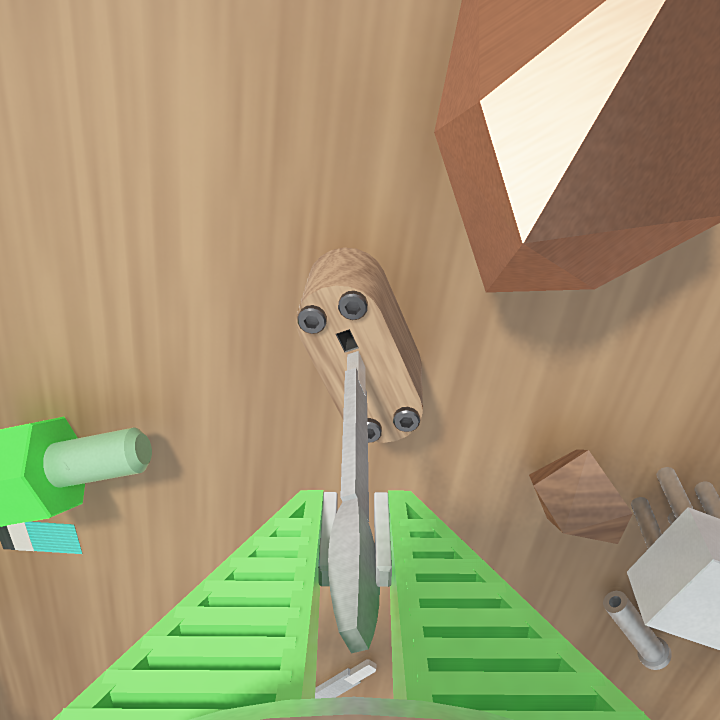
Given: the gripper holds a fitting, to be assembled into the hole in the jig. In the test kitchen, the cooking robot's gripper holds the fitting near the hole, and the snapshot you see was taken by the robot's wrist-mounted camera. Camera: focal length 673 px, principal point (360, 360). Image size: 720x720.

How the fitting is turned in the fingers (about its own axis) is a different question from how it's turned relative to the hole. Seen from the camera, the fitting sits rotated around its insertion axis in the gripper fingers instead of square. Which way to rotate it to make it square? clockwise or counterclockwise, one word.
clockwise
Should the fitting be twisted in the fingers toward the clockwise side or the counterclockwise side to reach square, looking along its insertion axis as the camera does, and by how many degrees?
the clockwise side, 20.8 degrees
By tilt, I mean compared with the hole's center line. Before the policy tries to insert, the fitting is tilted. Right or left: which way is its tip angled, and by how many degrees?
Left, 3.4 degrees
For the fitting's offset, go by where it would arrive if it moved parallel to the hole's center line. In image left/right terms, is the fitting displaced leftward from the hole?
No
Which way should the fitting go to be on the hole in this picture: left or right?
left
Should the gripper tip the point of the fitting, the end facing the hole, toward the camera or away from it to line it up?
Toward the camera
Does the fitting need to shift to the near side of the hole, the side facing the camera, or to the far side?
near
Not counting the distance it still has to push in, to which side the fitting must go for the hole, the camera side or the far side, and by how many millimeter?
To the camera side, 3.9 mm.
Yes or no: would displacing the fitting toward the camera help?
Yes
